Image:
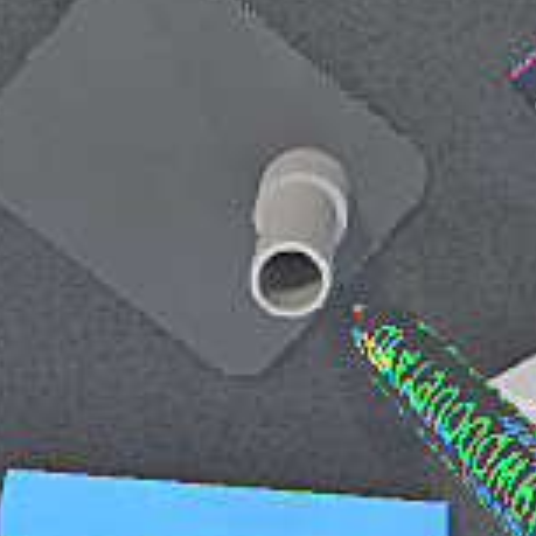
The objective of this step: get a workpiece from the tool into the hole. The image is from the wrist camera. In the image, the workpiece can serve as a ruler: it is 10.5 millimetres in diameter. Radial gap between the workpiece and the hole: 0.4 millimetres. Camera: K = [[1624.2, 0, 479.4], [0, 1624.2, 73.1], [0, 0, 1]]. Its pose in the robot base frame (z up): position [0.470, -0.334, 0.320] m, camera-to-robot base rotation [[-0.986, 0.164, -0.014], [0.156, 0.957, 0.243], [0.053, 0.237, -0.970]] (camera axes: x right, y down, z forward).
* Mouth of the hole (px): (290, 280)
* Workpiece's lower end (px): (358, 309)
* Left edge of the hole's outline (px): (257, 277)
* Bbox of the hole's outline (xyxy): [257, 250, 322, 310]
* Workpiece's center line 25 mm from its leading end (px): (413, 366)
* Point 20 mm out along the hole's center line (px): (282, 325)
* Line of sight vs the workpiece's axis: 25 deg
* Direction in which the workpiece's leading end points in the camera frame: [-0.37, -0.17, 0.92]
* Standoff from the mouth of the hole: 41.1 mm
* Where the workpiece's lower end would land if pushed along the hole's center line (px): (362, 219)
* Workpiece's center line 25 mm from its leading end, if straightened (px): (354, 380)
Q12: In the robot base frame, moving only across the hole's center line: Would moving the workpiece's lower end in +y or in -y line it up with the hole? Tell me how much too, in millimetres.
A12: 8.8 mm +y
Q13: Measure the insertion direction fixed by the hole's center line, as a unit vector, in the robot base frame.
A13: [0.00, 0.00, -1.00]
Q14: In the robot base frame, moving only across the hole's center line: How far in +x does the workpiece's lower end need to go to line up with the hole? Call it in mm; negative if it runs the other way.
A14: 14.3
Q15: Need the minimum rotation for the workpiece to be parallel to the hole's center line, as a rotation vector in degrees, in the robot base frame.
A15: [0, 19, 0]
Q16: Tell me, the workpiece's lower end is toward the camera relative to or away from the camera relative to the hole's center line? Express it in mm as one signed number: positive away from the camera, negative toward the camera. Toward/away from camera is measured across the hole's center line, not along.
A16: -12.5
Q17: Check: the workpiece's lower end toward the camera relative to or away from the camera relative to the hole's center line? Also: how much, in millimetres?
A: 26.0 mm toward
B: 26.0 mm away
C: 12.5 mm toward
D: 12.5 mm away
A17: C
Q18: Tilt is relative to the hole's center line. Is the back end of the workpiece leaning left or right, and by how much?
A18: Right, 18°
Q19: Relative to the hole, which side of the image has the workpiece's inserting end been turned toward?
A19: Left
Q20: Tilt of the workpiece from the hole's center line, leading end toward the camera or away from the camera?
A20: Away
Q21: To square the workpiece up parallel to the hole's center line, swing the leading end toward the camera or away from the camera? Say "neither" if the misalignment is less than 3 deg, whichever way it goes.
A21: Toward
